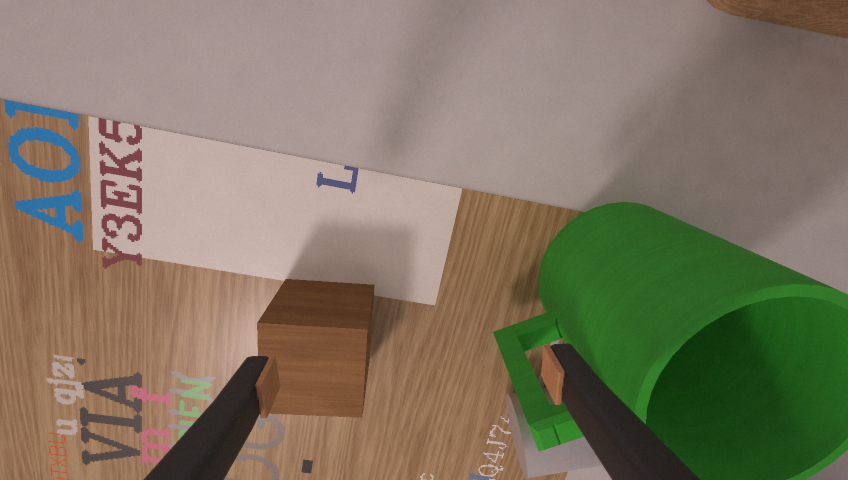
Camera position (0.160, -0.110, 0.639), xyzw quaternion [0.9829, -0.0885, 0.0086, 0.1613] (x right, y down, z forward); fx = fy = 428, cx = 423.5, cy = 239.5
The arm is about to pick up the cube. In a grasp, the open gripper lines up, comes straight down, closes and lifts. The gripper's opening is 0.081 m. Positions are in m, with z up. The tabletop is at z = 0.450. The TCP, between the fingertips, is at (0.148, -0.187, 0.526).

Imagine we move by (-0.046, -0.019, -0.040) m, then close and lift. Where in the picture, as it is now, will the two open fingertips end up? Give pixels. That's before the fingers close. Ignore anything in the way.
(208, 369) and (406, 360)

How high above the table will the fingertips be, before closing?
0.036 m

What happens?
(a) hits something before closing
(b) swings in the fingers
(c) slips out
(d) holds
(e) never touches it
d
